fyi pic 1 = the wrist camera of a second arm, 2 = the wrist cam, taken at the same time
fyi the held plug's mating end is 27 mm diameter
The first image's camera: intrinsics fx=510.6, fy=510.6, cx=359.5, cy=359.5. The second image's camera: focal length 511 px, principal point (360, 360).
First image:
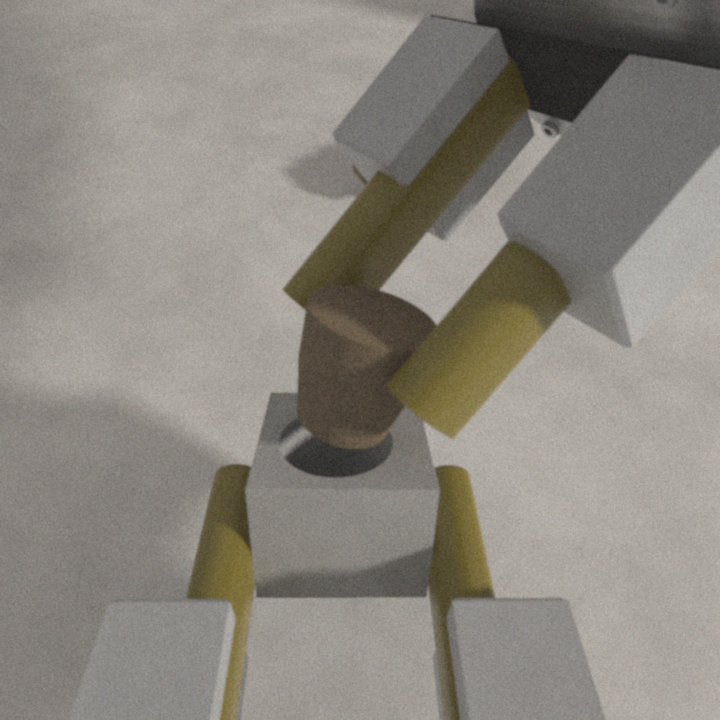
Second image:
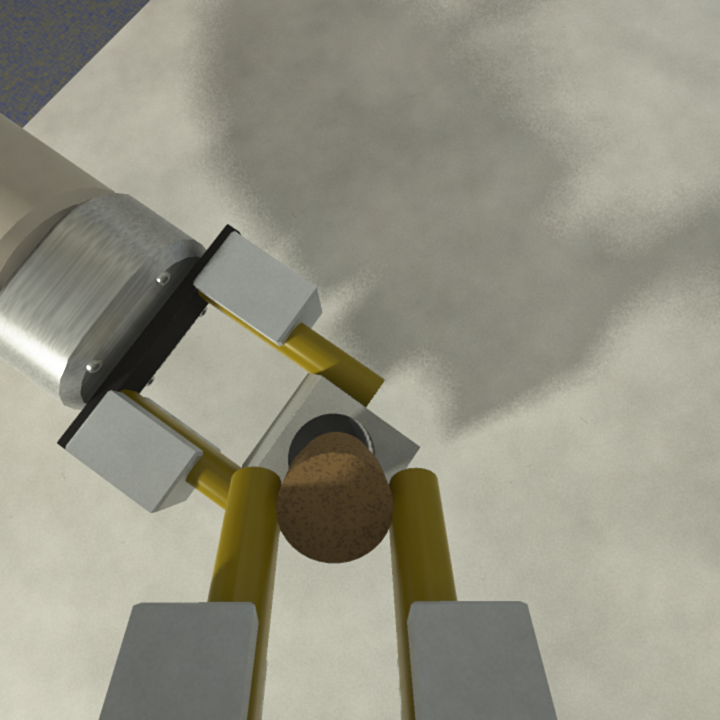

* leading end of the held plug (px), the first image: (342, 417)
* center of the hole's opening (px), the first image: (336, 439)
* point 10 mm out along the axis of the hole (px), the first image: (336, 404)
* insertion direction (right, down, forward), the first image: [-0.02, 0.89, 0.46]
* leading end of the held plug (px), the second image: (335, 467)
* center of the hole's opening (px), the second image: (332, 457)
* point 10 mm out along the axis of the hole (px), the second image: (338, 464)
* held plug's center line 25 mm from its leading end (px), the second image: (335, 504)
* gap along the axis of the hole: 5.8 mm
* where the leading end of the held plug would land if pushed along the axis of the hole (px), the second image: (332, 464)
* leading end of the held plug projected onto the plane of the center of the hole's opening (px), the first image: (342, 437)
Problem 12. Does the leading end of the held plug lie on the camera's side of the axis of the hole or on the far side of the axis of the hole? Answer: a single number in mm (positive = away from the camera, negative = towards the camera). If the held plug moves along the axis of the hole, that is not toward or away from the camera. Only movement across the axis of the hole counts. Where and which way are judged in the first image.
1.1
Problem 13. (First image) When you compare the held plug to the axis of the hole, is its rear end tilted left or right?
right
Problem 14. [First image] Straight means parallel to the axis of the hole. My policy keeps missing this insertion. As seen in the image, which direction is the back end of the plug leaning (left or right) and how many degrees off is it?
Right, 13 degrees
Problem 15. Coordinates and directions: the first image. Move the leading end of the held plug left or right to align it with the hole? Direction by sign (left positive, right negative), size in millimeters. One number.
1.6
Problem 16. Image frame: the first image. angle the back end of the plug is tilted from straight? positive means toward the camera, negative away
+4°
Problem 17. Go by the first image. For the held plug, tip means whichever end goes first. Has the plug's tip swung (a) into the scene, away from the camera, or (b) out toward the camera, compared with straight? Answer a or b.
a
